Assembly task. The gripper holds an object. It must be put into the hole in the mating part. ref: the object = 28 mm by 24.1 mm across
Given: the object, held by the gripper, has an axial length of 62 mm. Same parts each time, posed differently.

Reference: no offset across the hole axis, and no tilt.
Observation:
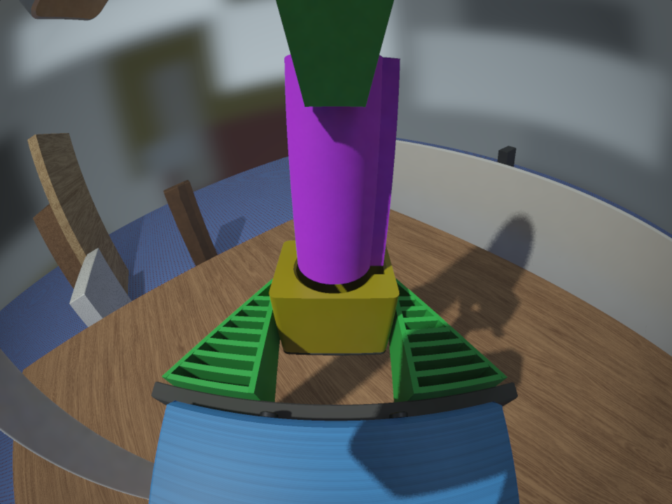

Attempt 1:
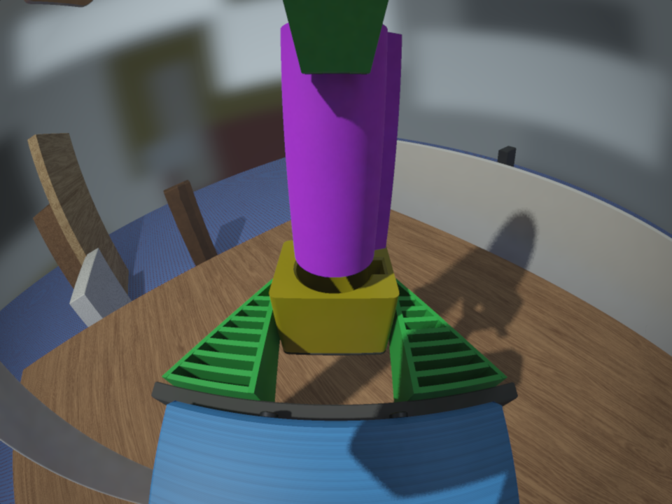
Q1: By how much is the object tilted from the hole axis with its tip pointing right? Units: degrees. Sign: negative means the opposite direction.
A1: 0

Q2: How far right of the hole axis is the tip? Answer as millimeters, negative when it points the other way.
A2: 0.1

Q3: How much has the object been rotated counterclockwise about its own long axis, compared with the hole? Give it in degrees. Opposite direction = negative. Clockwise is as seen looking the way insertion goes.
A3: 18

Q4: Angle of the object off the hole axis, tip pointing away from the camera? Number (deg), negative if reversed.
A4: 1
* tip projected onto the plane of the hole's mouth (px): (334, 273)
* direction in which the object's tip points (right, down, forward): [0.00, 0.81, 0.58]

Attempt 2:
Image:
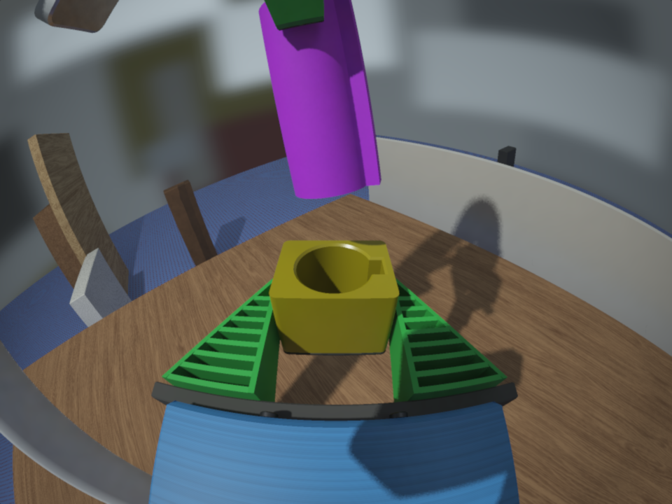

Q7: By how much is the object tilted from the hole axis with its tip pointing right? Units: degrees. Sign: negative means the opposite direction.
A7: 9

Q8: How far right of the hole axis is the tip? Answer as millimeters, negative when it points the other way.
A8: -0.7

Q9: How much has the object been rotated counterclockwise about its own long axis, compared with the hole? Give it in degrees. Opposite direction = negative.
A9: -13

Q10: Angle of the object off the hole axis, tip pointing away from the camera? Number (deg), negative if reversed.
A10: -6
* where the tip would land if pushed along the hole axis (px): (332, 248)
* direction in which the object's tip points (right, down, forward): [0.17, 0.87, 0.47]

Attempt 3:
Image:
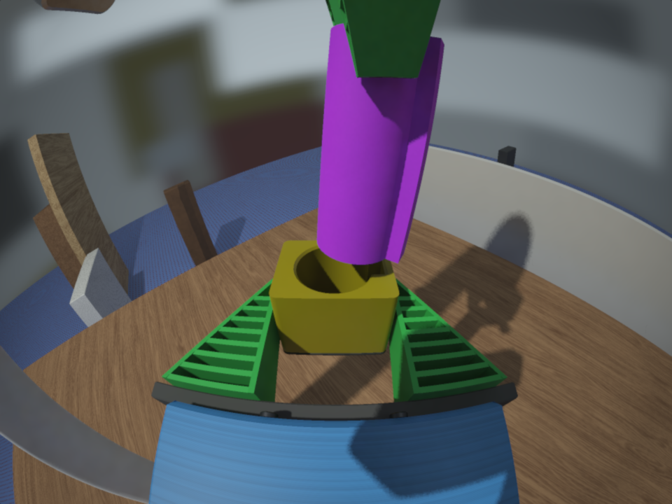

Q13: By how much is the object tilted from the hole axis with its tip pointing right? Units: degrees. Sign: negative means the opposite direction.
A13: -4

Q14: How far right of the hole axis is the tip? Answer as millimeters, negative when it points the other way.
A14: 6.5

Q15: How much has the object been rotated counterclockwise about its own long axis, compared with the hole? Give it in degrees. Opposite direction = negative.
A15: -29

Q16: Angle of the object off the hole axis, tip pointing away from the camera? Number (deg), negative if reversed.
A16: 0
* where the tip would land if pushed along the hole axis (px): (353, 263)
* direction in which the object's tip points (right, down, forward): [-0.08, 0.82, 0.57]

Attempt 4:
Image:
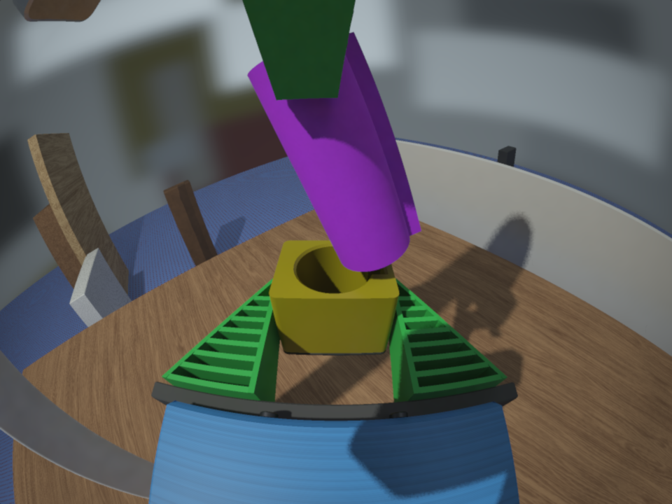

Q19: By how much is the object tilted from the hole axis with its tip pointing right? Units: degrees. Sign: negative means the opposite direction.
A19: 22

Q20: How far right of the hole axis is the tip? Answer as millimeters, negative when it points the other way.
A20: 12.8

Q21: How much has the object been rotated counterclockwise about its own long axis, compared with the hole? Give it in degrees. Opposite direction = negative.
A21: 9

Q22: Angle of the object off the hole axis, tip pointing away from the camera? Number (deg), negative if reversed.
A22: 3
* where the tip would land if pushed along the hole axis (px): (372, 263)
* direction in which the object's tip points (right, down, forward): [0.38, 0.75, 0.55]

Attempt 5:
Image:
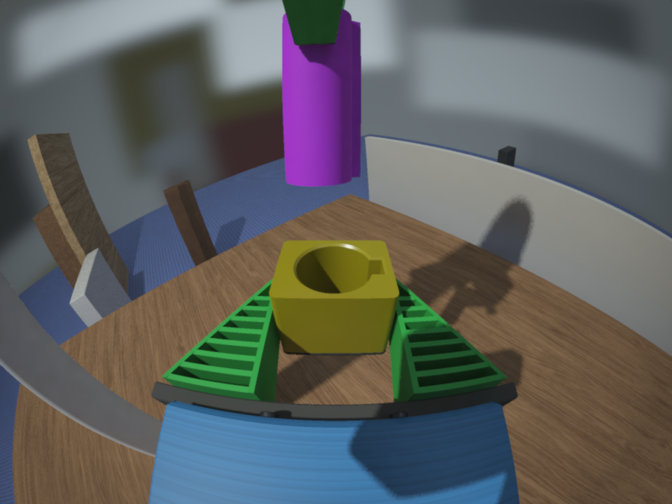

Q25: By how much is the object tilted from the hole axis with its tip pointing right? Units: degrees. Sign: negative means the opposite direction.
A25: 0

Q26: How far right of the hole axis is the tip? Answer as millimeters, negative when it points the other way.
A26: -4.8

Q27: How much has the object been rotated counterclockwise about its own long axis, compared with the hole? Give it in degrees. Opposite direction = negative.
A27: 27

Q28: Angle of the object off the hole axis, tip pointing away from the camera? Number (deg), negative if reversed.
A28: -8
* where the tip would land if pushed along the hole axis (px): (320, 232)
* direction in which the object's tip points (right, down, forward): [0.01, 0.89, 0.46]

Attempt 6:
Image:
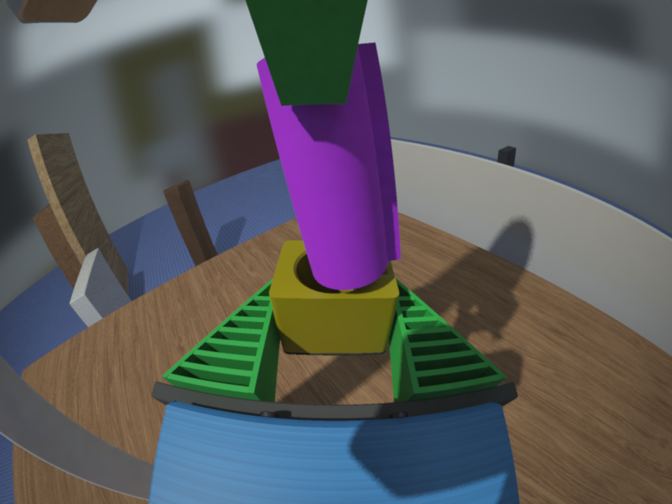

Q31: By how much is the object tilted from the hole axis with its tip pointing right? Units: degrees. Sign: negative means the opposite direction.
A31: 10

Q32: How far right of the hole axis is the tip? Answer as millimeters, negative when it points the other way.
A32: 5.0

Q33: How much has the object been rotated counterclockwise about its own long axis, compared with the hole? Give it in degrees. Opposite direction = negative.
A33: 6

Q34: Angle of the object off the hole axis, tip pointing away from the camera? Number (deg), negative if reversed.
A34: 0
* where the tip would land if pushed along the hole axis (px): (349, 272)
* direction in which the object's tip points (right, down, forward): [0.18, 0.81, 0.55]

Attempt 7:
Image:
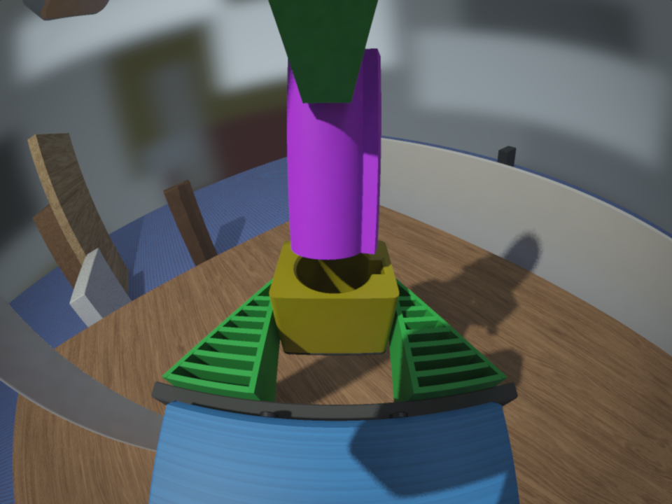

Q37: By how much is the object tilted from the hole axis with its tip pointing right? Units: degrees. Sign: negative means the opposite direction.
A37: 0

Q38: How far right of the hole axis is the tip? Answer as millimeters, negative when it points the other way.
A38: -2.0

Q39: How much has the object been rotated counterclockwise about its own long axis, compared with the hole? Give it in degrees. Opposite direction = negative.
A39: -17

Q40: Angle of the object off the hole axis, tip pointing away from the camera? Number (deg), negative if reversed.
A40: -14
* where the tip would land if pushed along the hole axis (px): (328, 262)
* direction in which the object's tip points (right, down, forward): [0.00, 0.94, 0.35]
